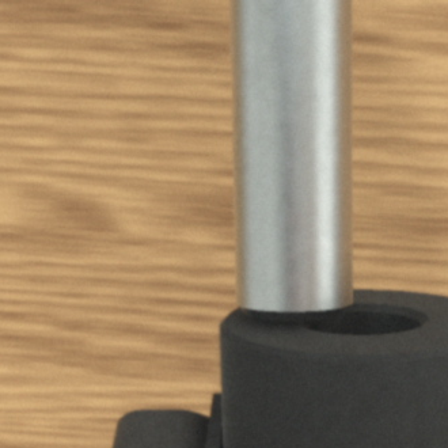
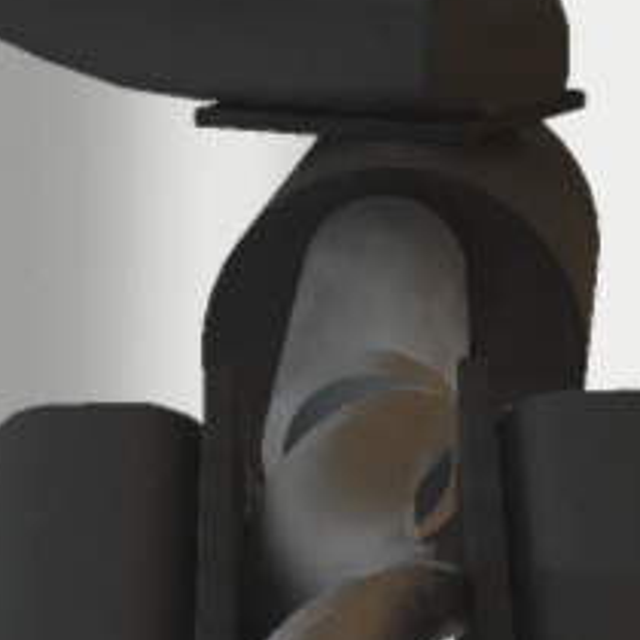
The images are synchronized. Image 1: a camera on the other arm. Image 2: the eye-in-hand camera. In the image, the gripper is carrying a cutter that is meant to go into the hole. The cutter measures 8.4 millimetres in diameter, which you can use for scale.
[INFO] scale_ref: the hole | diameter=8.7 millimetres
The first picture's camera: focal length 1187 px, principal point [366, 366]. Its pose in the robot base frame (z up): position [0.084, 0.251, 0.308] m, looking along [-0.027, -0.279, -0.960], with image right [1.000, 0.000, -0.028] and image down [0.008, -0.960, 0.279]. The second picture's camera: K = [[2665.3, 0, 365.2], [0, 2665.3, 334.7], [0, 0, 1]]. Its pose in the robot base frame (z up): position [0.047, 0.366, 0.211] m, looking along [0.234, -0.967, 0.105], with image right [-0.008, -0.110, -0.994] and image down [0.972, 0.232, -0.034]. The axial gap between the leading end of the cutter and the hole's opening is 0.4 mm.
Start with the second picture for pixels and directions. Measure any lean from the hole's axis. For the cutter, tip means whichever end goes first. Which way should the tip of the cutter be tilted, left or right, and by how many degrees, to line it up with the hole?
Right, 5 degrees

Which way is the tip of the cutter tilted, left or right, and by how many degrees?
Left, 5 degrees

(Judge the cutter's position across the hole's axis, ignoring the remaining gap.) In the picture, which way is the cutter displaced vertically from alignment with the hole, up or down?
Up

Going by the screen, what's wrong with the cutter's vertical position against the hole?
It's high

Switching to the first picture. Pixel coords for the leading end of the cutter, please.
[294, 314]

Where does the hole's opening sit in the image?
[361, 318]

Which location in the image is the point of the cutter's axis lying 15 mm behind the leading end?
[292, 102]

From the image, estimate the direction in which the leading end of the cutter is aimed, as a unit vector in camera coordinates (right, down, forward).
[0.00, 0.98, 0.20]

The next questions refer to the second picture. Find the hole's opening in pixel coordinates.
[392, 360]

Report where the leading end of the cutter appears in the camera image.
[384, 272]

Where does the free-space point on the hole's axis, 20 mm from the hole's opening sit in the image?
[349, 466]

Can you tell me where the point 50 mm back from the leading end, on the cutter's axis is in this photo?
[356, 577]

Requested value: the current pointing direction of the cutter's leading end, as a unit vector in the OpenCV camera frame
[0.03, -0.23, 0.97]

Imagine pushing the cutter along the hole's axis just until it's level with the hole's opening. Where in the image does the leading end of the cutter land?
[385, 270]

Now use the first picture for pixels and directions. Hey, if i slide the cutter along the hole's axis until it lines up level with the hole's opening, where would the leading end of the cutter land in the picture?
[294, 319]

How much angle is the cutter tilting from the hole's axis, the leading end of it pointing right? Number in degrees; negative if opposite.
0

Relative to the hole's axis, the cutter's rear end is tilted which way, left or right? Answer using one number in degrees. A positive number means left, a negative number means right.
0
